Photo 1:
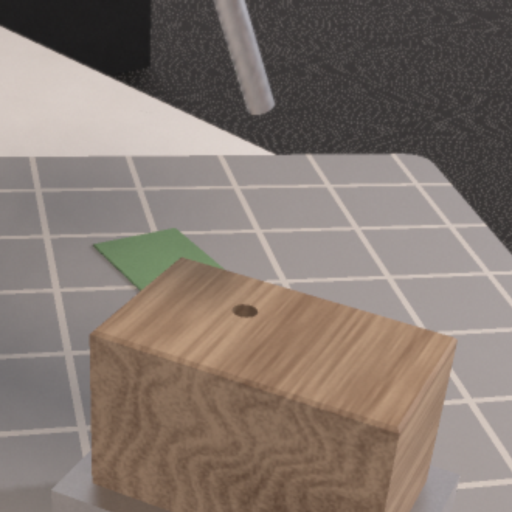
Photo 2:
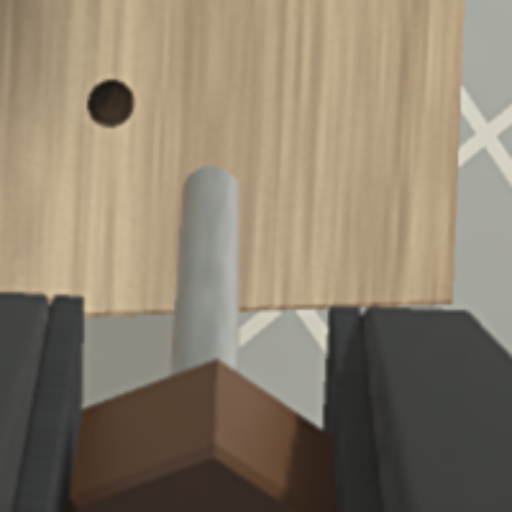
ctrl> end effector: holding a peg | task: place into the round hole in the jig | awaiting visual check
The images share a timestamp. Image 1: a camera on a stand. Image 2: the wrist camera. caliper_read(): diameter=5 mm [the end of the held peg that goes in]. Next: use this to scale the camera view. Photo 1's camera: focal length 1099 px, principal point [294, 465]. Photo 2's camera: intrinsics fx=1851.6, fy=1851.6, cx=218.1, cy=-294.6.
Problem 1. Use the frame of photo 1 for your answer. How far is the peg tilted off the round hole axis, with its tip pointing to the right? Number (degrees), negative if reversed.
20
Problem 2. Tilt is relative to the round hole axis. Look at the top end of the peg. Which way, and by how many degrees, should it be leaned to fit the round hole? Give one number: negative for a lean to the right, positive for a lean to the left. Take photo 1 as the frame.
-20°
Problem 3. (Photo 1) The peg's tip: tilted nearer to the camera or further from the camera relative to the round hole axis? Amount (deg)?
Further, 9 degrees
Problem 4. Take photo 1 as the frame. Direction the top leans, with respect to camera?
Toward the camera.
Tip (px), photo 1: [261, 107]
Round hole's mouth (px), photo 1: [244, 311]
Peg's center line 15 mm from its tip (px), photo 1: [237, 28]
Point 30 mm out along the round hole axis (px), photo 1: [256, 170]
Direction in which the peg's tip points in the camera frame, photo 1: [0.25, 0.67, 0.70]
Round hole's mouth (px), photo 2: [110, 103]
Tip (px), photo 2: [211, 192]
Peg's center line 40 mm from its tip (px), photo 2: [199, 489]
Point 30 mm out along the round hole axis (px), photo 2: [178, 162]
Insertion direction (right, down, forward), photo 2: [-0.26, 0.02, 0.96]
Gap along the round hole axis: 42 mm
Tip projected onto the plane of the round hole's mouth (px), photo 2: [110, 104]
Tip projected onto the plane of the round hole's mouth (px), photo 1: [244, 311]
